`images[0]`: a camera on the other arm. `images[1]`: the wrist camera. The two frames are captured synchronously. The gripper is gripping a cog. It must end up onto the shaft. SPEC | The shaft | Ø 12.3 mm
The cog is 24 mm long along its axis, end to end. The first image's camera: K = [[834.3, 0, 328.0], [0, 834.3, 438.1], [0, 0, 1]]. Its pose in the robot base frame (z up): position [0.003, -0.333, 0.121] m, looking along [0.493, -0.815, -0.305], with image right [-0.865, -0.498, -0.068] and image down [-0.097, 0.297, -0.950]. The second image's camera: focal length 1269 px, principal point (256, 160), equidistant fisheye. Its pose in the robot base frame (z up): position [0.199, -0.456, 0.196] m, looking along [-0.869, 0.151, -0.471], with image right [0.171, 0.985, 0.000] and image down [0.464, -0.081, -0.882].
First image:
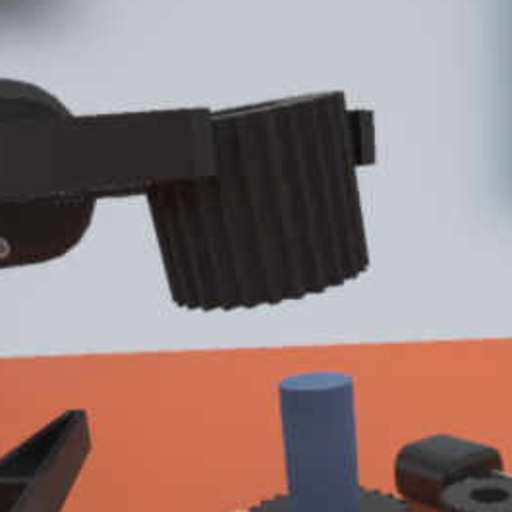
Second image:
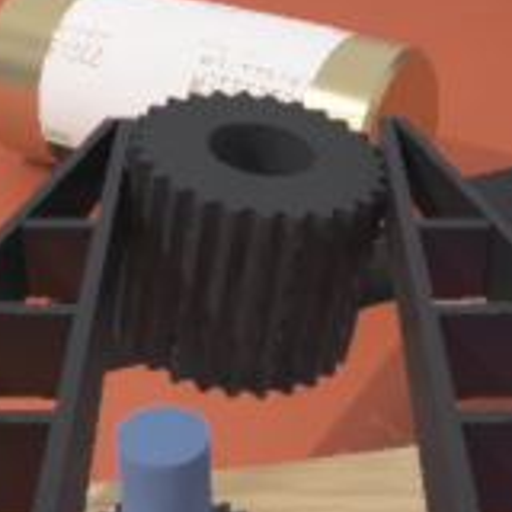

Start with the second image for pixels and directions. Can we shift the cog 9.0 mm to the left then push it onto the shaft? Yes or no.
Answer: No. Tilt the cog's upper end 8.9° to the left, pivoting on its bottom. Then make that move, and slide it straight on.
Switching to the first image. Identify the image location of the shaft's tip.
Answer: (315, 380)
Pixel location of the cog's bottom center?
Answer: (270, 279)
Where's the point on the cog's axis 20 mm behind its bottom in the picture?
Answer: (243, 140)
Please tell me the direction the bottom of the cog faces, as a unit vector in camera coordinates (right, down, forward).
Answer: [0.17, 0.90, 0.41]
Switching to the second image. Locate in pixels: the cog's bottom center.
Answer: (230, 321)
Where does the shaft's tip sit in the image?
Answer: (162, 434)
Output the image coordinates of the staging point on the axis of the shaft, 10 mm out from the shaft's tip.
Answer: (159, 374)
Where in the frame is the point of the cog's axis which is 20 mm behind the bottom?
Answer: (256, 179)
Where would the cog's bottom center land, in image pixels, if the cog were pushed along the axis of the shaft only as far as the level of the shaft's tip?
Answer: (232, 432)
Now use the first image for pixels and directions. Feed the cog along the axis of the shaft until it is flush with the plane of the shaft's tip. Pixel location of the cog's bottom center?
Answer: (281, 394)
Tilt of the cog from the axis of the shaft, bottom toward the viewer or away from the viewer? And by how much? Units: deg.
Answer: Away, 6.6°
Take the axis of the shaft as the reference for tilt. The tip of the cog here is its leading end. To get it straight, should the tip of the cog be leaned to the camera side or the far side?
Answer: Lean it 6.6° to the camera side.
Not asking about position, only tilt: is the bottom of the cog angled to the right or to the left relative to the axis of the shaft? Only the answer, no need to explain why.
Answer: Right
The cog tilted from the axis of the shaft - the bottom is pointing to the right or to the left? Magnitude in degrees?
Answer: Right, 6.1°
